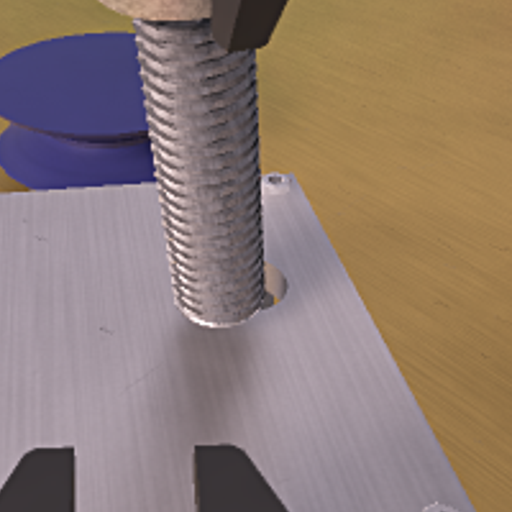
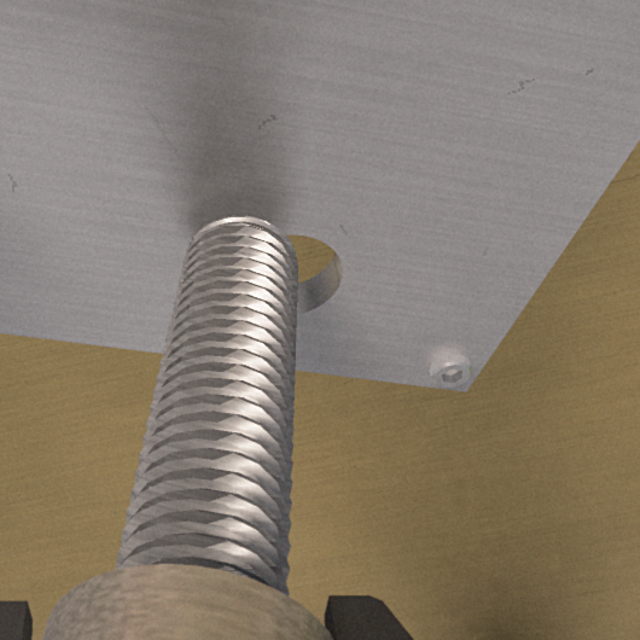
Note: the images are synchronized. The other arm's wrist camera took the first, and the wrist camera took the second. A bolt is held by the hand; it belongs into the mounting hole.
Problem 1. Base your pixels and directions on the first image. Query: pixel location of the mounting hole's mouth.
(241, 282)
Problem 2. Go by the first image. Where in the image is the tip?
(219, 293)
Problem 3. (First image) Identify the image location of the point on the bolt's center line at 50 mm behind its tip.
(196, 44)
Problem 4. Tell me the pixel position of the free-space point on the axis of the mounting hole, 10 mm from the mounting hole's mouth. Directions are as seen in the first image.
(244, 237)
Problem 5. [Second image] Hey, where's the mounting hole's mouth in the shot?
(286, 277)
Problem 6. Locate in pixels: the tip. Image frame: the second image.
(241, 262)
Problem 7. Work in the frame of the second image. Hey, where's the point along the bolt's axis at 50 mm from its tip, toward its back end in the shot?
(204, 552)
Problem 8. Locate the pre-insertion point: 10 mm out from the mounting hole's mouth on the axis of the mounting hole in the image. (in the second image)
(293, 326)
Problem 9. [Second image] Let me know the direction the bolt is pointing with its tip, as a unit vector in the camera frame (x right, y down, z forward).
[0.13, -0.59, 0.80]
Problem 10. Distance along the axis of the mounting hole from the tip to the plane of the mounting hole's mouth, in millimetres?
4.8 mm
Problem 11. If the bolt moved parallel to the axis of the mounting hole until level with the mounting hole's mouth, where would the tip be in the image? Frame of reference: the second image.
(239, 239)
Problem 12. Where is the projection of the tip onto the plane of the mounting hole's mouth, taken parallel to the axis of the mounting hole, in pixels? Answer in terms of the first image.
(218, 315)
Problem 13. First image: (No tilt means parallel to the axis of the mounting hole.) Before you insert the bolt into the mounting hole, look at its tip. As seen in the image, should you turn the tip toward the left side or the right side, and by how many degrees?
The left side, 5 degrees
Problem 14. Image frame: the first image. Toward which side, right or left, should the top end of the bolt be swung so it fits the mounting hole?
right
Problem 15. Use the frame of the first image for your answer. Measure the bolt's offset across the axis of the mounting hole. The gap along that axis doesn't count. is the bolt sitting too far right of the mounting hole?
no
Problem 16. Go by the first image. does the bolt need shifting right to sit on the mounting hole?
yes
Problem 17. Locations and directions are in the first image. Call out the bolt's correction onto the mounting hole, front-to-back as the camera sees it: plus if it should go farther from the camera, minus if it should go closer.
+9.9 mm
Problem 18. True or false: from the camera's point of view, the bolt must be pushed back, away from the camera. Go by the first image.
True
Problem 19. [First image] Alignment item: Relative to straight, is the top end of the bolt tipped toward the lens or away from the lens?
The top end is tipped 11° toward the lens.
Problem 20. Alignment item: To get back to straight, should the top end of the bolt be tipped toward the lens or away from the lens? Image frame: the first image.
The top end should be tipped 11° away from the lens.
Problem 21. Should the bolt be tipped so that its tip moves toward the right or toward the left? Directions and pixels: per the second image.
Its tip should move toward the left.
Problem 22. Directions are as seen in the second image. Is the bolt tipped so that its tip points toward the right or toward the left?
Its tip points toward the right.
